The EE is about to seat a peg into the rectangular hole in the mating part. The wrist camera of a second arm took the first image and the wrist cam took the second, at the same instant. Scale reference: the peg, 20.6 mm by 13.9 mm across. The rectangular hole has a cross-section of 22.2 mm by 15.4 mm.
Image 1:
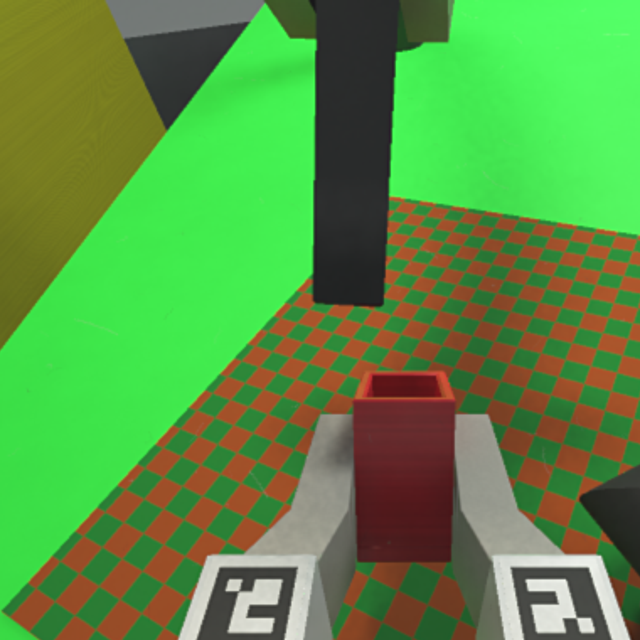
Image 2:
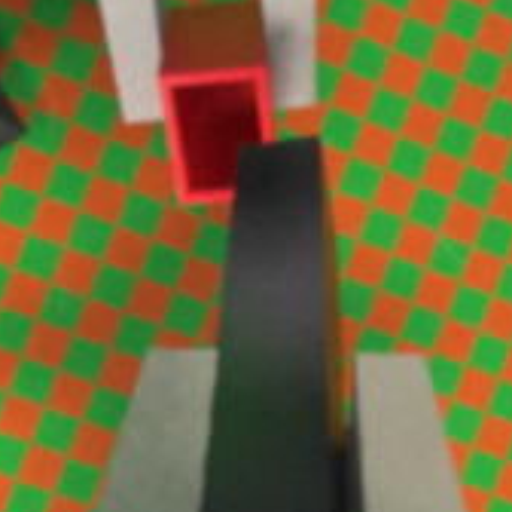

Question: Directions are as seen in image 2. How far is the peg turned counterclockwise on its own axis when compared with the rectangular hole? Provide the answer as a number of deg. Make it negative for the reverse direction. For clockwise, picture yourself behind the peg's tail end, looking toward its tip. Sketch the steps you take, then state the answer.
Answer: Across its tip, its midline runs from [254, 196] to [325, 186]
Matched to the rectangular hole, that would run from [253, 193] to [325, 189]
So it's rolled about 5° counterclockwise
Final answer: +5
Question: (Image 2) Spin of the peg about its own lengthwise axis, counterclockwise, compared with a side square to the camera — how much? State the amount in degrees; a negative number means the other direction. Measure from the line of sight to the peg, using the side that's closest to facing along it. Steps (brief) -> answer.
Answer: Across its tip, its midline runs from [254, 196] to [325, 186]
Square to the camera, that would run from [253, 190] to [325, 192]
So it's rolled about 11° counterclockwise
Final answer: +11
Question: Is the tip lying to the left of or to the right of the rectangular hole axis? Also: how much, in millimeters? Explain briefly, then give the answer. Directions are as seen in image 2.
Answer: Tip at [289, 191], rectangular hole at [221, 139]
Gap along the axis ≈ 17.4 mm
Pushed straight in, it lands at [284, 144]
Its miss has a component of 63.3 px right
Scale that way ≈ 5.29 px/mm
Offset = 63.3 / 5.29 = 12.0 mm
Final answer: 12.0 mm right
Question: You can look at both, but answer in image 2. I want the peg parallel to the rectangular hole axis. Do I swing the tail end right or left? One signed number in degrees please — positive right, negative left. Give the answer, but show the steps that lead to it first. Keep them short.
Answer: Tip at [289, 191]
50 mm back along its center line: [284, 391]
If it were straight, that would be at [308, 386]
The difference has a component of 23.4 px left
At about 7.67 px/mm, that's 23.4 / 7.67 = 3.1 mm
Its tail end leans asin(3.1 / 50) = 4° that way, so its tip points right
Final answer: +4
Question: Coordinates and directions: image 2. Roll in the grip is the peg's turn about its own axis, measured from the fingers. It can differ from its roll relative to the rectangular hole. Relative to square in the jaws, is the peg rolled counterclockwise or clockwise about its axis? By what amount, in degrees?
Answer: 11° counterclockwise
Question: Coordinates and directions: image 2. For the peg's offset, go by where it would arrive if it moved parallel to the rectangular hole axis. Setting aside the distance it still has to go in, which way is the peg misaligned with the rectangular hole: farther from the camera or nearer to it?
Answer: Farther
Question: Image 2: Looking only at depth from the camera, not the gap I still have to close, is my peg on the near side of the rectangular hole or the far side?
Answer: It's on the far side.
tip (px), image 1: [349, 302]
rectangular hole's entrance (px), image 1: [404, 383]
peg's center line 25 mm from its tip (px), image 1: [353, 176]
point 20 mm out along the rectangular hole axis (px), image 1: [404, 290]
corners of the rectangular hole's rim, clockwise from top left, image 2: [171, 87], [256, 79], [267, 187], [189, 194]
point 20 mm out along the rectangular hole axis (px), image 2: [220, 193]
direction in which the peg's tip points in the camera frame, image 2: [0.01, -0.63, 0.78]
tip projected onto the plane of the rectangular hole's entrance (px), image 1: [351, 381]
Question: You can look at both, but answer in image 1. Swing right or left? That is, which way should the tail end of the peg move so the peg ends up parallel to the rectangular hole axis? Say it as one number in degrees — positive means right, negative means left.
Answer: -4
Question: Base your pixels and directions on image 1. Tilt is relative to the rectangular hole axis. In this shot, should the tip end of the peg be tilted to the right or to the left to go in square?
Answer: It should be tilted to the right.
